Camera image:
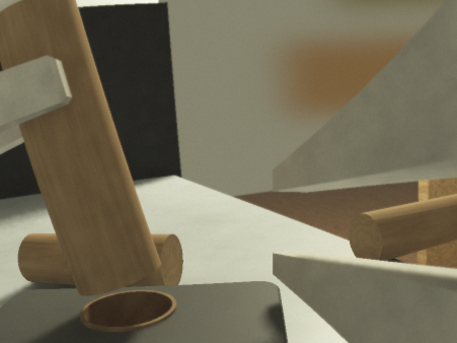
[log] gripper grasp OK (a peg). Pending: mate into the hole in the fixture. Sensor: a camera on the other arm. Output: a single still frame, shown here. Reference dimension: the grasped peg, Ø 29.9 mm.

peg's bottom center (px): (119, 277)
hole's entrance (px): (127, 307)
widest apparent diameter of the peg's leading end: 88 px
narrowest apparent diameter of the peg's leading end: 20 px
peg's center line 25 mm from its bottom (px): (93, 206)
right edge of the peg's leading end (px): (160, 262)
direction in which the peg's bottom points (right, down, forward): [0.30, 0.94, 0.18]
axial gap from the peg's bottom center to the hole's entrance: 10.6 mm
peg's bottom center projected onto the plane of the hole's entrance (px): (123, 306)
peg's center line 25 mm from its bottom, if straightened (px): (109, 203)
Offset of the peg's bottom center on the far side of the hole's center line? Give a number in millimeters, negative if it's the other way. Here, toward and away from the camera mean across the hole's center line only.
1.7
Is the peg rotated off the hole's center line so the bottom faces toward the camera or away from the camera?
toward
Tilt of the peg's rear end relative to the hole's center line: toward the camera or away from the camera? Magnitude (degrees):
5° away
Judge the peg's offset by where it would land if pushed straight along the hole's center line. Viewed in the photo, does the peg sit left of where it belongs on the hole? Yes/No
Yes
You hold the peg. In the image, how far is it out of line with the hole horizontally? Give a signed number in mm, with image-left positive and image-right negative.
+1.2 mm
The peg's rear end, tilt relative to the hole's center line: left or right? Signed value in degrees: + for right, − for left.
-12
